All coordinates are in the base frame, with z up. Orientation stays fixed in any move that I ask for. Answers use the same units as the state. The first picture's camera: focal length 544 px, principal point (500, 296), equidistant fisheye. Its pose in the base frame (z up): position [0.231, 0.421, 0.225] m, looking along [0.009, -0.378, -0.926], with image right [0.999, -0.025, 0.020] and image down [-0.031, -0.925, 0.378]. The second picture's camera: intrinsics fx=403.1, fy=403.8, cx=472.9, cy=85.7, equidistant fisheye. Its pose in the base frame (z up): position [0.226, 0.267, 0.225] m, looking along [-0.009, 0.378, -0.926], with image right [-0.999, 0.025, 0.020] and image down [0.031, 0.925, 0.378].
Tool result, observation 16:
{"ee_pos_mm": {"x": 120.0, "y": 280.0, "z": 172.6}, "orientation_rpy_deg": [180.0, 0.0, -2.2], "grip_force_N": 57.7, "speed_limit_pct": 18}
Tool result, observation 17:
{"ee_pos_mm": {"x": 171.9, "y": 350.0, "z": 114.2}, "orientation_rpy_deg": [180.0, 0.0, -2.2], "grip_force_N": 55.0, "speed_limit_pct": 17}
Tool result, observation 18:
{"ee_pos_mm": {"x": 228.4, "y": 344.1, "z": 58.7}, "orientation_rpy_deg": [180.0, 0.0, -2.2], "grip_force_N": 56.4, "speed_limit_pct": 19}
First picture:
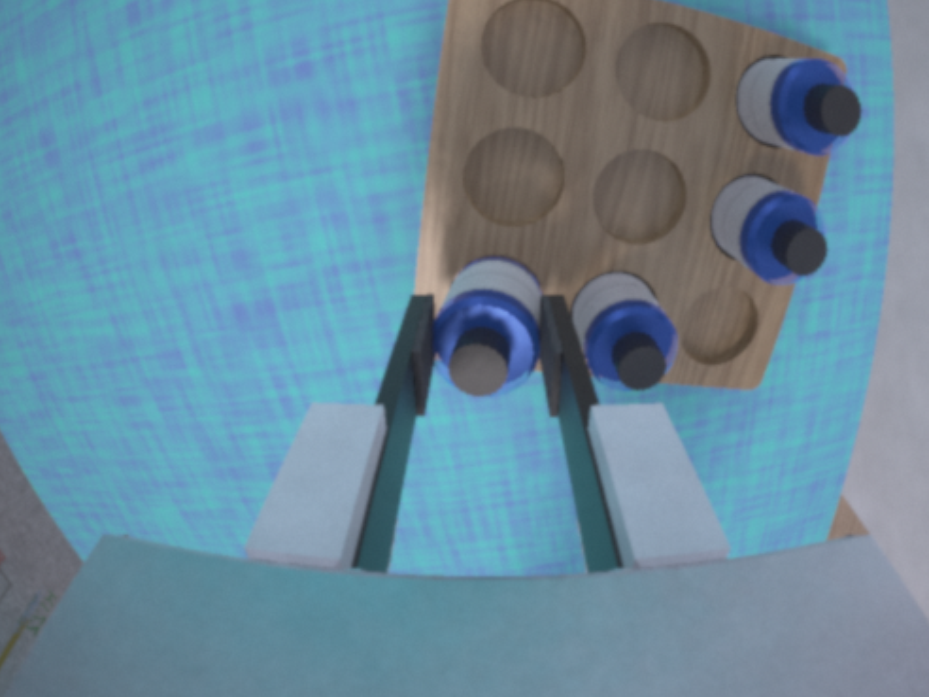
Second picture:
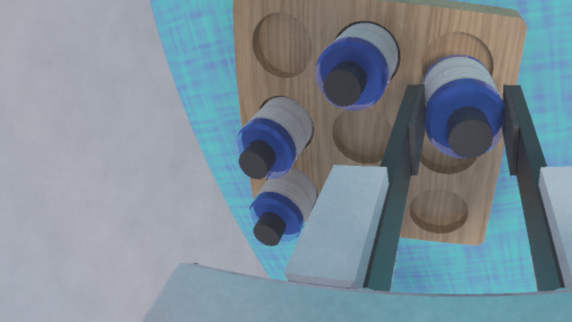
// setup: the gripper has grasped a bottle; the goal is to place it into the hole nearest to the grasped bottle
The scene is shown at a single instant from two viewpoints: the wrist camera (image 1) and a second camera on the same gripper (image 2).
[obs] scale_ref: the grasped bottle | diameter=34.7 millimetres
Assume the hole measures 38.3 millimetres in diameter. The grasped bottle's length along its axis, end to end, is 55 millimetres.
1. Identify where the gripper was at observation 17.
{"x": 171.9, "y": 350.0, "z": 114.2}
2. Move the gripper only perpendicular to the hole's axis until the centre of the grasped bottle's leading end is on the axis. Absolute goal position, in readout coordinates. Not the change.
{"x": 228.1, "y": 338.5, "z": 58.7}
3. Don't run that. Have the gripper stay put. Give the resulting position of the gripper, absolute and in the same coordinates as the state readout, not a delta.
{"x": 228.4, "y": 344.1, "z": 58.7}
